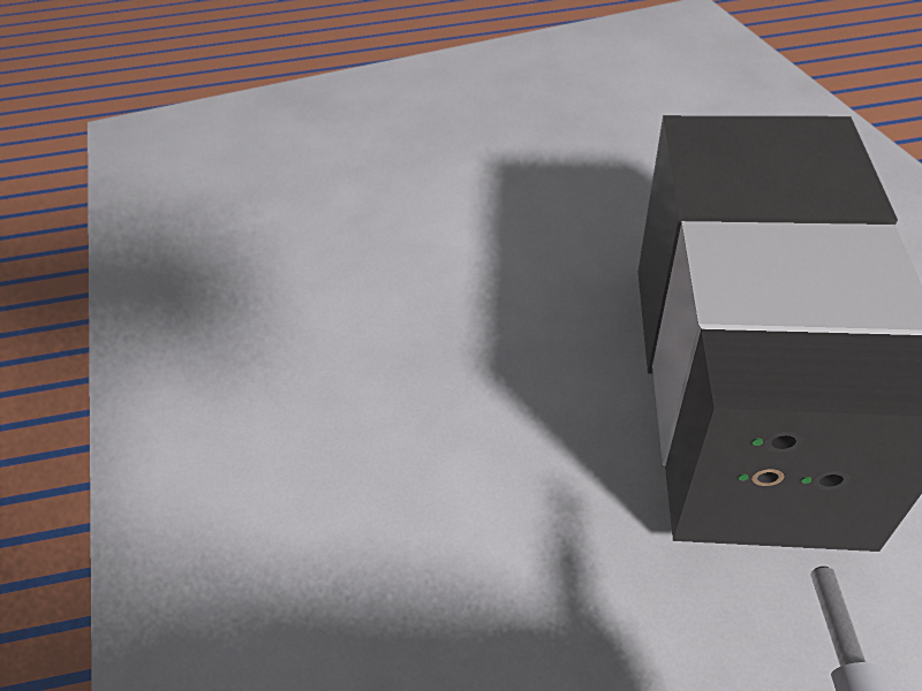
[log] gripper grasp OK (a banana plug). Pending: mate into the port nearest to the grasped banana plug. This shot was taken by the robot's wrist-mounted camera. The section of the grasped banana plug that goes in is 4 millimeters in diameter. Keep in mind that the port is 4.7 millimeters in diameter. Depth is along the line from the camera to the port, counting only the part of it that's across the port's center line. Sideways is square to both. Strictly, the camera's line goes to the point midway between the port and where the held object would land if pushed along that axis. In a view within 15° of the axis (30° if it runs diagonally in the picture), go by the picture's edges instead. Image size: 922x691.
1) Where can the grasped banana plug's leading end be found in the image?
(821, 570)
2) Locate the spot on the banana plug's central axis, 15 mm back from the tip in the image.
(849, 653)
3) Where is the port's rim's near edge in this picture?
(782, 435)
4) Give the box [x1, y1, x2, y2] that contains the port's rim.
[771, 435, 796, 448]
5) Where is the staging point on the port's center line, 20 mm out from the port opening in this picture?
(804, 531)
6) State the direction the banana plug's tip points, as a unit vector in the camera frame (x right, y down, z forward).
[0.01, -0.71, 0.70]
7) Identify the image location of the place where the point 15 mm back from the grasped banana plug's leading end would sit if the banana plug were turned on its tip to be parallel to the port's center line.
(841, 655)
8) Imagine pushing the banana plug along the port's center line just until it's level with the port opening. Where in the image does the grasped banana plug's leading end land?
(790, 440)
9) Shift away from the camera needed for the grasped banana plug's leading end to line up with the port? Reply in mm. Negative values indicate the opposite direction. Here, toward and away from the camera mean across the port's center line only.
0.2
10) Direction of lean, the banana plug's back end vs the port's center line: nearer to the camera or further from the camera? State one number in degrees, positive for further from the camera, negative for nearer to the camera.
-1
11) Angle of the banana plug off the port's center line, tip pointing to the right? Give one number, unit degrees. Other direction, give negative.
-5
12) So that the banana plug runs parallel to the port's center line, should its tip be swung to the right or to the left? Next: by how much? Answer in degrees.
right, 5°
